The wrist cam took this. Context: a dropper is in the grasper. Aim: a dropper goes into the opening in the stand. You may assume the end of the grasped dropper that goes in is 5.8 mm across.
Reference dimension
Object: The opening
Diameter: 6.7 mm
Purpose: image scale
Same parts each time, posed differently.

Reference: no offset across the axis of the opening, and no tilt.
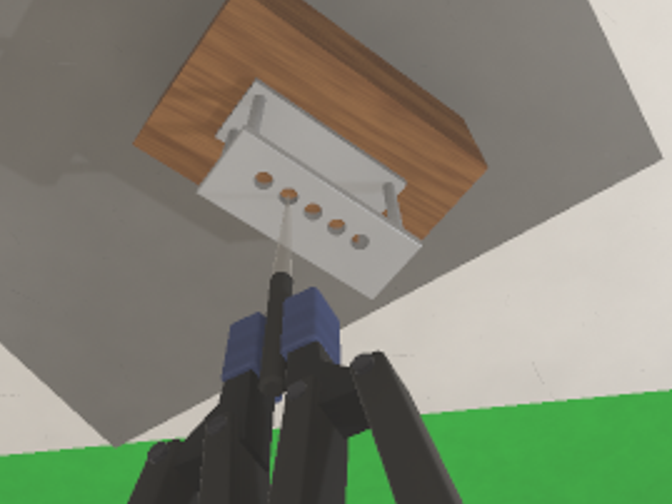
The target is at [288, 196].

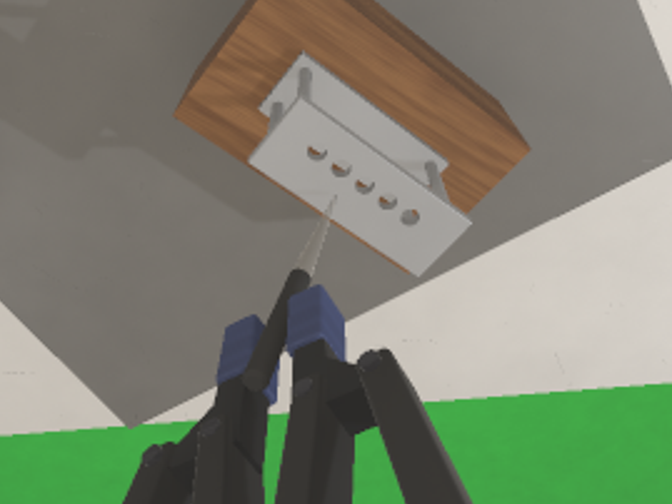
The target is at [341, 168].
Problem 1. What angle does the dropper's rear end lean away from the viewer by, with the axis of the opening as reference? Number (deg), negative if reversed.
-1
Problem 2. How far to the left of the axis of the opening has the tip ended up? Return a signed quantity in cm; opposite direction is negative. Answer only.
0.23
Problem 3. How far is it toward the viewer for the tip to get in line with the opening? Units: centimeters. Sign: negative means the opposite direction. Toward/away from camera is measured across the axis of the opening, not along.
0.92
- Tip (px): [336, 195]
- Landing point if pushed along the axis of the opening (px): [336, 193]
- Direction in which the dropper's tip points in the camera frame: [0.19, -0.43, 0.88]

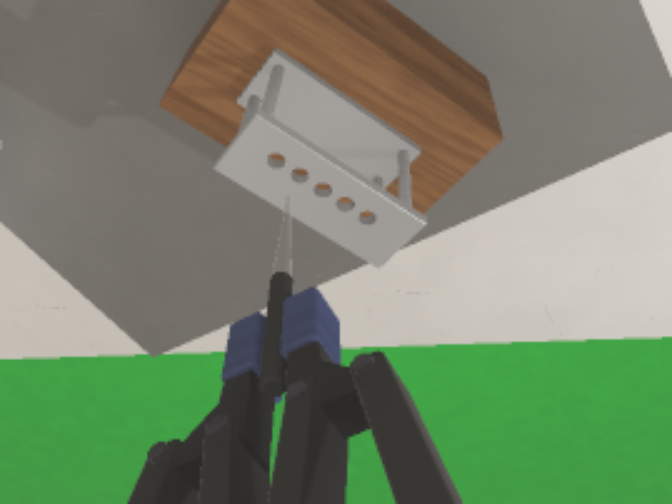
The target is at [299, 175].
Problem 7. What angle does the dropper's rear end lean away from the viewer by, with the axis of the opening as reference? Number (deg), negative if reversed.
-10
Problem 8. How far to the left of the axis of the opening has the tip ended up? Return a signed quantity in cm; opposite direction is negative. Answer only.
0.26
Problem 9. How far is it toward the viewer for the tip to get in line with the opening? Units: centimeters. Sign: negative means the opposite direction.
-0.07
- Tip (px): [288, 196]
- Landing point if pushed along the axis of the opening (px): [292, 173]
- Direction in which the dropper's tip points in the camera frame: [-0.03, -0.44, 0.90]

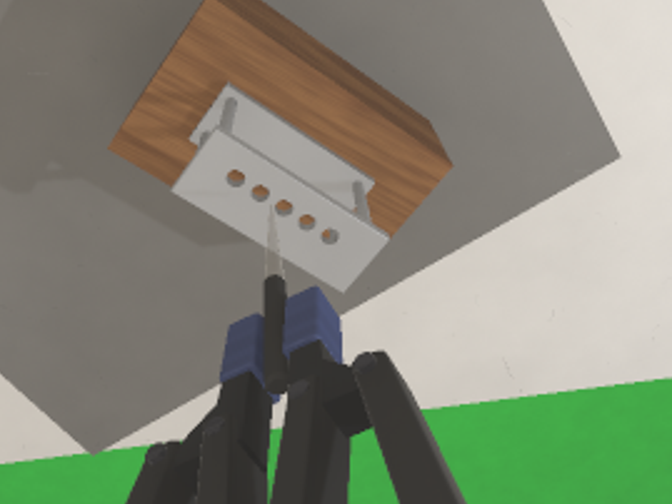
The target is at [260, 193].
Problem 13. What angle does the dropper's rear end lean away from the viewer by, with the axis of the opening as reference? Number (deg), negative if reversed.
-1
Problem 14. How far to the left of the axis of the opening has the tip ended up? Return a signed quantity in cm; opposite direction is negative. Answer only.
-0.42
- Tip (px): [271, 205]
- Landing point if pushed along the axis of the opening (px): [272, 193]
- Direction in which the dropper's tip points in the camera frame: [-0.10, -0.40, 0.91]

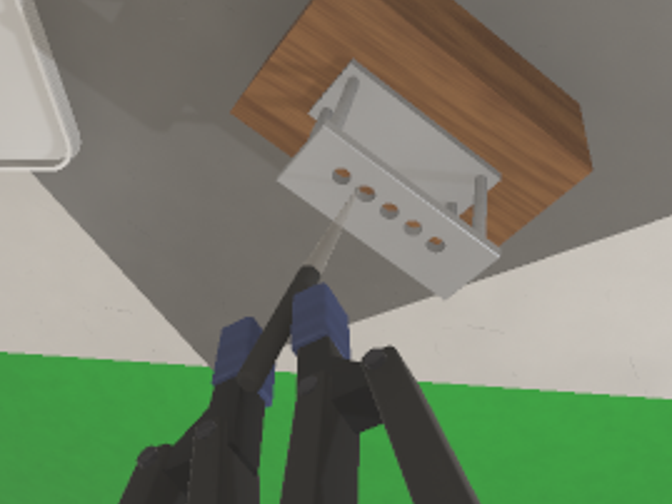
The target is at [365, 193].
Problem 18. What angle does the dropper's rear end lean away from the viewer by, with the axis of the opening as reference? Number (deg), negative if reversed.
-2
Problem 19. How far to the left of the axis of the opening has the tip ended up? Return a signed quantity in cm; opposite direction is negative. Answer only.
0.27
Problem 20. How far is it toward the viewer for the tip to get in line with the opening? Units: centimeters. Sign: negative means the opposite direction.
-0.26
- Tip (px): [359, 186]
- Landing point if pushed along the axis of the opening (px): [359, 185]
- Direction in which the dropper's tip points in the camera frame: [0.30, -0.47, 0.83]

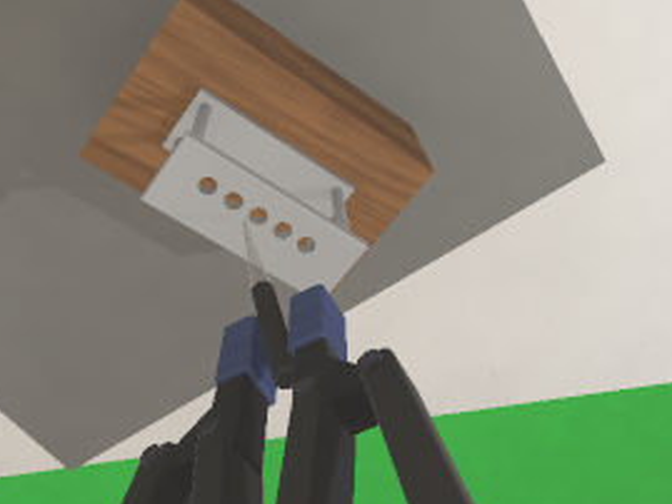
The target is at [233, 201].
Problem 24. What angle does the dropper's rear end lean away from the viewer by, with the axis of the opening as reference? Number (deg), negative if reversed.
-6
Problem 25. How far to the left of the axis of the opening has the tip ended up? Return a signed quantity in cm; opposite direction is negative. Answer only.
-0.44
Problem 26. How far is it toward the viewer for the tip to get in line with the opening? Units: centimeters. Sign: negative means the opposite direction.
0.59
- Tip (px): [244, 222]
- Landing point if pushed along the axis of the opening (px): [244, 217]
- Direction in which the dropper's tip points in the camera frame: [-0.23, -0.32, 0.92]

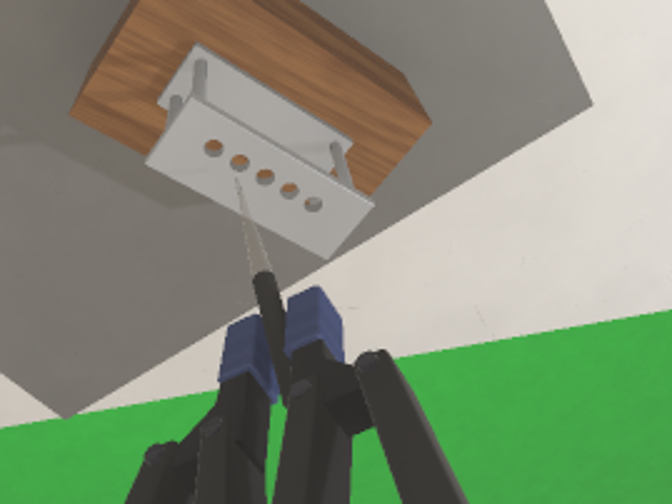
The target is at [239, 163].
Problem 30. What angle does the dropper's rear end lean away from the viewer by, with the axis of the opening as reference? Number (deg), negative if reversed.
4
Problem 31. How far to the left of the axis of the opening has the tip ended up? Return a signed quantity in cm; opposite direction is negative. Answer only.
0.13
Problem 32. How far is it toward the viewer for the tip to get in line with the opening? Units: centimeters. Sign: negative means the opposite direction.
0.20
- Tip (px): [236, 178]
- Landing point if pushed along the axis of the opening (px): [236, 168]
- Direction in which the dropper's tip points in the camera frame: [-0.26, -0.55, 0.79]
